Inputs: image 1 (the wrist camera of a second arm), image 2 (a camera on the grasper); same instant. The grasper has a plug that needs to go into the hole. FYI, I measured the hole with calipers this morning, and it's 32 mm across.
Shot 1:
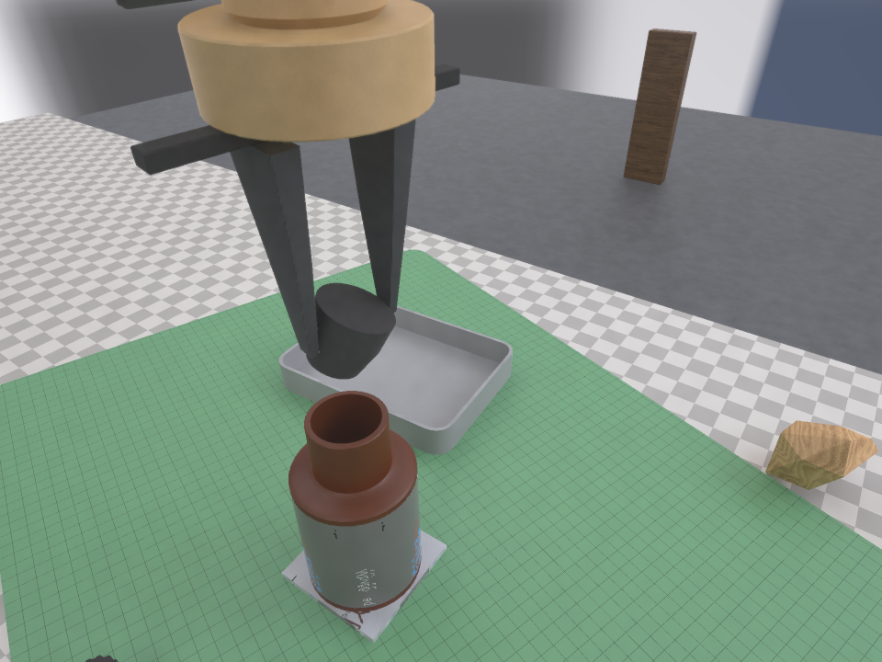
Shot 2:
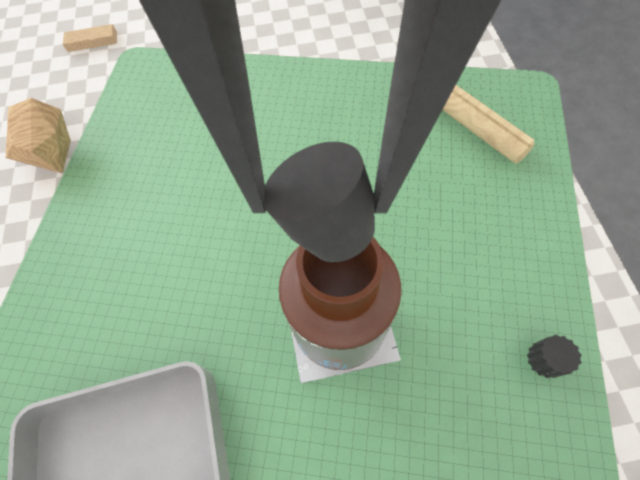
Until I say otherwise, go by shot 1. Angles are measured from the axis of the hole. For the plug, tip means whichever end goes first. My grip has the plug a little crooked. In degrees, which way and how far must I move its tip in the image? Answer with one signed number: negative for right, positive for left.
-25°
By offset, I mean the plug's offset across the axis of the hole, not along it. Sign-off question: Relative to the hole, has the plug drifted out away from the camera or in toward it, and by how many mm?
Out away from the camera, 2.0 mm
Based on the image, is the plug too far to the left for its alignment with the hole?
Yes
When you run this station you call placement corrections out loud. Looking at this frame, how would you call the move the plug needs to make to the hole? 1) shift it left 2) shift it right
2
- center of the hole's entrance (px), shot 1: [346, 417]
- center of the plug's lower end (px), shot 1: [333, 360]
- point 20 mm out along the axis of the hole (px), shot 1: [341, 383]
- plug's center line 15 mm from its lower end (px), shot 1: [345, 332]
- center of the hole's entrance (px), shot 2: [339, 260]
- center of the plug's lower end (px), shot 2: [342, 233]
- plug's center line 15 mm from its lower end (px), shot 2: [326, 205]
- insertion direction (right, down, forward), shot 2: [0.04, 0.43, 0.90]
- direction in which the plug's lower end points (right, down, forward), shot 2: [0.39, 0.60, 0.70]
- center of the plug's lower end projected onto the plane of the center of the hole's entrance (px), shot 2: [341, 266]
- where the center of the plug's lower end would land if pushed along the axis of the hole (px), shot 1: [341, 415]
